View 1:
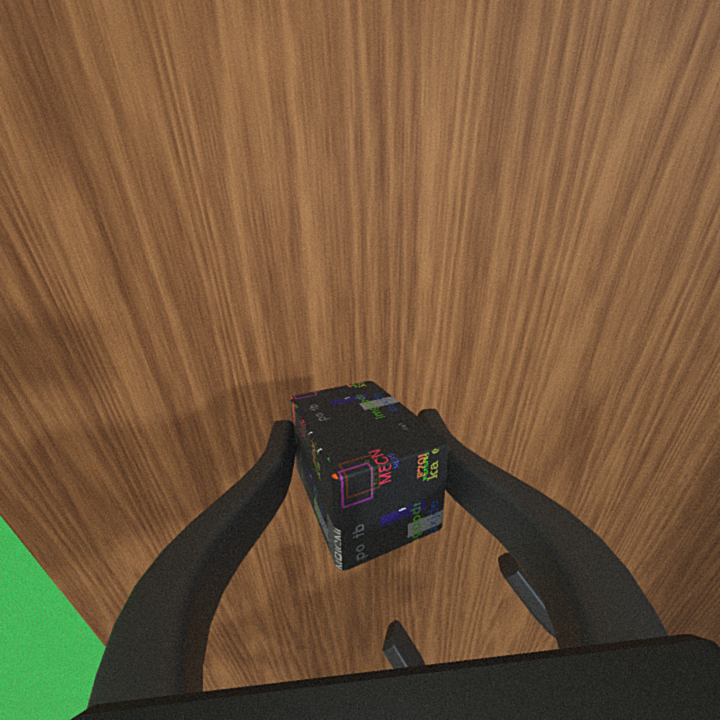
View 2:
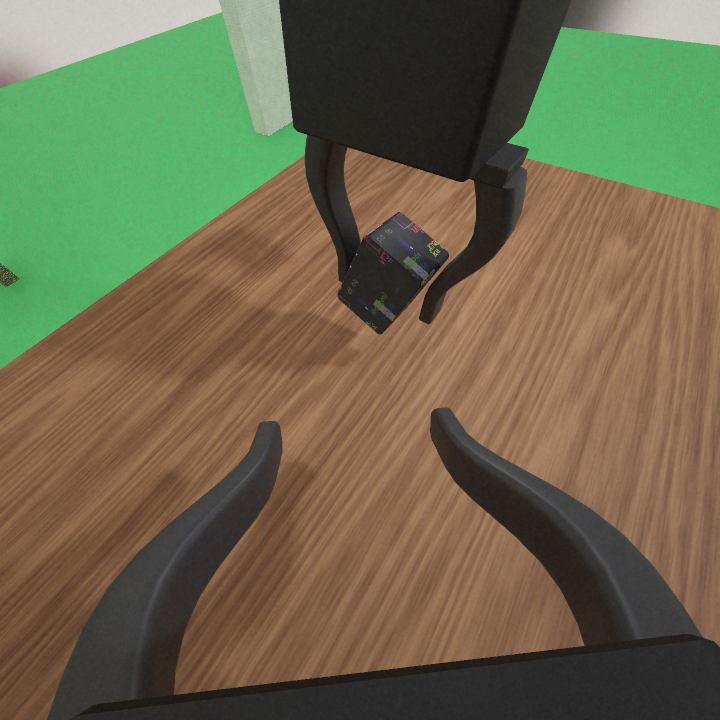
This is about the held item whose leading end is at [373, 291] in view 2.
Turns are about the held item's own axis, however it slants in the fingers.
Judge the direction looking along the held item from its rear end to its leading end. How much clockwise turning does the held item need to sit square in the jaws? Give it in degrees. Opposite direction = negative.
20
